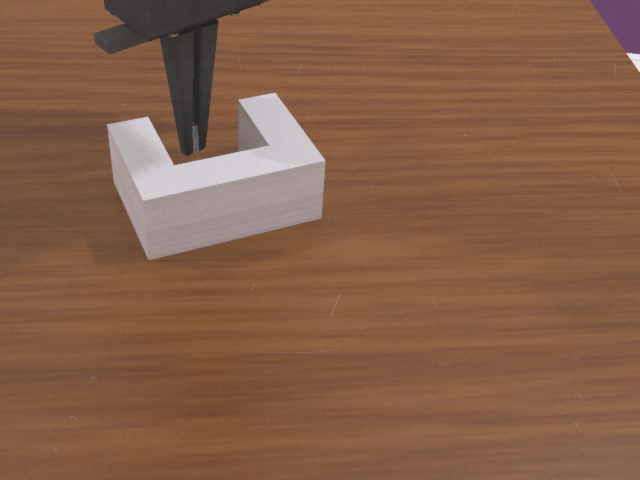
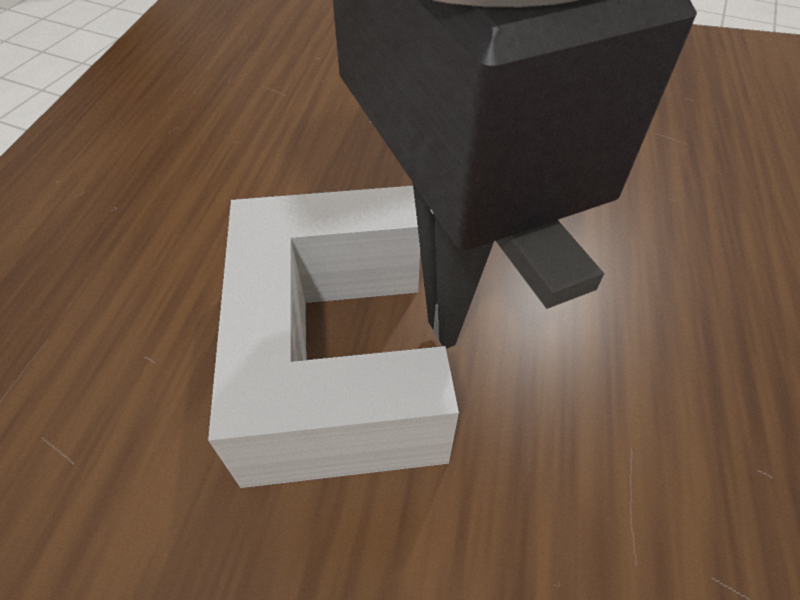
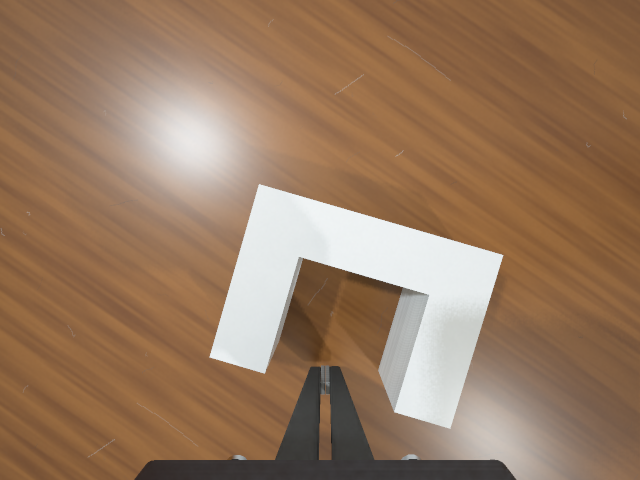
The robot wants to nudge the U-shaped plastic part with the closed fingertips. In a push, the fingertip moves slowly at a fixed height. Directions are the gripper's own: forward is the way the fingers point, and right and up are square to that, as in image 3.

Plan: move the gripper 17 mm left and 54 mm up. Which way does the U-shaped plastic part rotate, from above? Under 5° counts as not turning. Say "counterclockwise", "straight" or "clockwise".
clockwise
